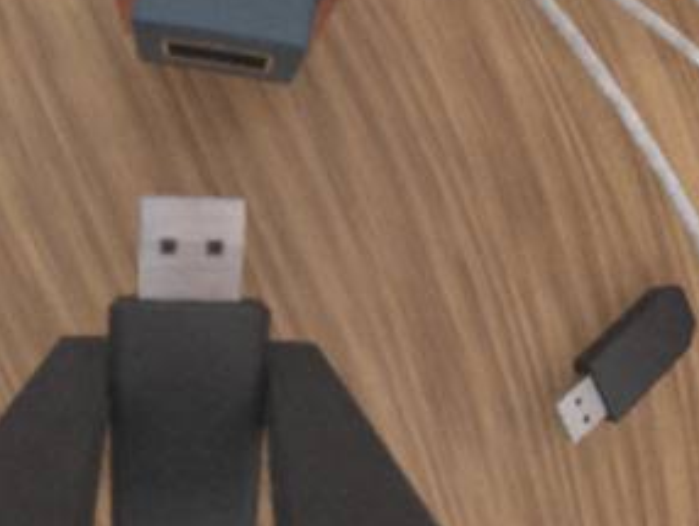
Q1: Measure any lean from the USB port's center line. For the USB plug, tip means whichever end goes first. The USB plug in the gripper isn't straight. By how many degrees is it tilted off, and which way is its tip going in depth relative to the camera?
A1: 6°, tip toward the camera
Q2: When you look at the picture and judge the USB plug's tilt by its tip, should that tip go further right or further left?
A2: The tip should go further right.
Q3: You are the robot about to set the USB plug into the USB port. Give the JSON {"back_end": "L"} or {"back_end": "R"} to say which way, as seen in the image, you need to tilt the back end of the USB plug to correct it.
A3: {"back_end": "L"}
